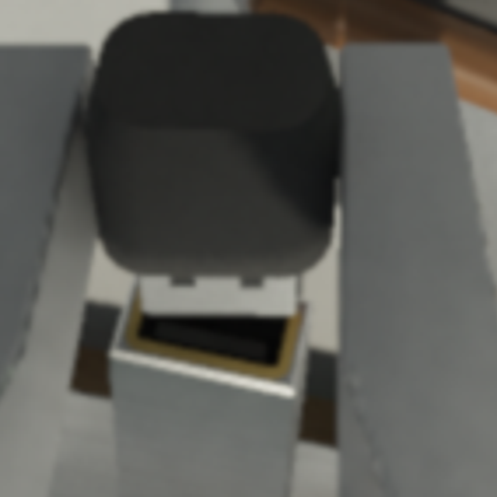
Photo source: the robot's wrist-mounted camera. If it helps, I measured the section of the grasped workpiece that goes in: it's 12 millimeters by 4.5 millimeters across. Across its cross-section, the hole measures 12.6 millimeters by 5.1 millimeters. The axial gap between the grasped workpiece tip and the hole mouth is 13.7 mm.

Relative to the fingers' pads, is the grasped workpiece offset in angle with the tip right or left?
Left
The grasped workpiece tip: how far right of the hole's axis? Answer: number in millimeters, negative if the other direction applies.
0
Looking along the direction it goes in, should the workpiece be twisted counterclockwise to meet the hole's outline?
No.
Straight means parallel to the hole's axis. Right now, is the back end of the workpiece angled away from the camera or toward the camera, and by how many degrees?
Toward the camera, 1.8 degrees
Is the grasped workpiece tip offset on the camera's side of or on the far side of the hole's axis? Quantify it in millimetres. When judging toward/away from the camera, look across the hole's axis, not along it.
Camera's side, 3 mm
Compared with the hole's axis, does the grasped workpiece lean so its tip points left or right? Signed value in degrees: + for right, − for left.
1.8
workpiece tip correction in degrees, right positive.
-1.8
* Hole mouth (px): [213, 326]
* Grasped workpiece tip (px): [220, 287]
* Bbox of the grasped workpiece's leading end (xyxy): [141, 258, 296, 316]
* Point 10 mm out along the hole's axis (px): [214, 270]
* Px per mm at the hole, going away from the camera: 11.2
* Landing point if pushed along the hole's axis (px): [217, 363]
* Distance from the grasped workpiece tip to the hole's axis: 3 mm
